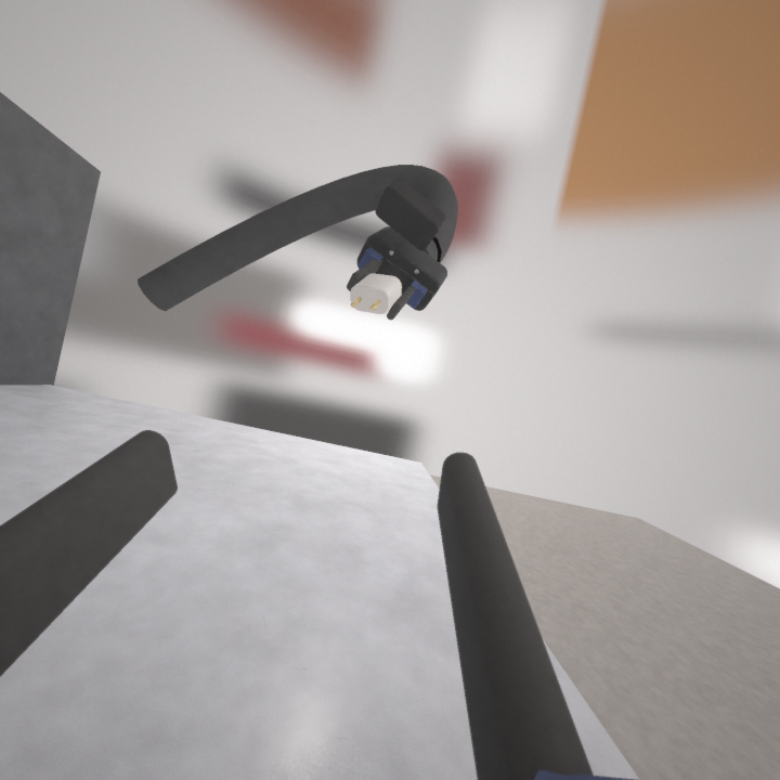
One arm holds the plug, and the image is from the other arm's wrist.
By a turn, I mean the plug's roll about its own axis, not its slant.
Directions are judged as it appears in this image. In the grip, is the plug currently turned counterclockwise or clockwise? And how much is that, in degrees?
counterclockwise, 29°
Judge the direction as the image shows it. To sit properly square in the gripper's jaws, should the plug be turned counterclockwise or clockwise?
clockwise
